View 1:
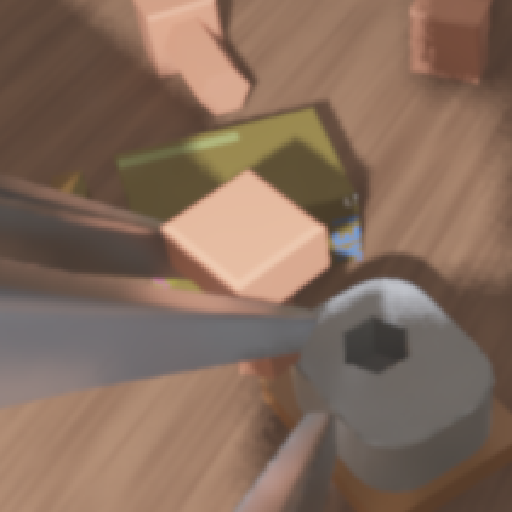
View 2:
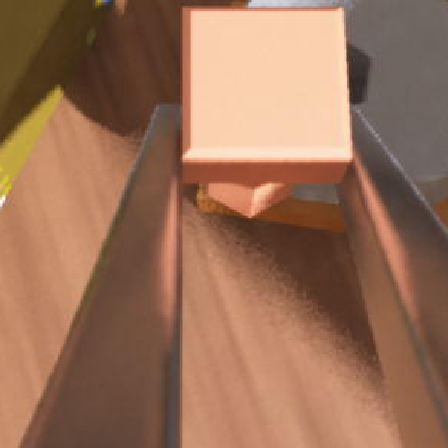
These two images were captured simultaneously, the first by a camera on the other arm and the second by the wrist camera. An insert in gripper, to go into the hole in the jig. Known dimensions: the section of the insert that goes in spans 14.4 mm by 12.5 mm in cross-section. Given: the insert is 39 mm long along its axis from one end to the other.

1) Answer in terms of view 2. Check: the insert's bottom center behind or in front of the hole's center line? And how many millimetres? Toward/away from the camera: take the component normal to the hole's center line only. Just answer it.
19 mm in front

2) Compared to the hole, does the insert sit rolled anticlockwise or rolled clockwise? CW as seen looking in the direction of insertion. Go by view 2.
Anticlockwise

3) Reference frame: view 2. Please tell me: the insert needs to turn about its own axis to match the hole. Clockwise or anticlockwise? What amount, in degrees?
10° clockwise

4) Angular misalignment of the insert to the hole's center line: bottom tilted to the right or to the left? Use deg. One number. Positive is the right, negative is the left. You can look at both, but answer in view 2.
-4

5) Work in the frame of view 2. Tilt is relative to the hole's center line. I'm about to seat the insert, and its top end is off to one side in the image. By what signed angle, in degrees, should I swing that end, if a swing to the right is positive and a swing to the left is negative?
-4°
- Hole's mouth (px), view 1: (375, 344)
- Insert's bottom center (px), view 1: (267, 351)
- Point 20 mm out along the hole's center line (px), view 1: (369, 279)
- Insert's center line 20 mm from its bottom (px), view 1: (255, 290)
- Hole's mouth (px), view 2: (327, 72)
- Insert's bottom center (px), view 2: (248, 173)
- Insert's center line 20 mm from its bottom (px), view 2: (256, 129)
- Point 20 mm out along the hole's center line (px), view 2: (334, 16)
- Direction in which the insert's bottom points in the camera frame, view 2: [0.00, 0.36, 0.93]
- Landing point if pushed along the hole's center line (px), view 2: (248, 178)
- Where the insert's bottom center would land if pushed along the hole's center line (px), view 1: (268, 359)
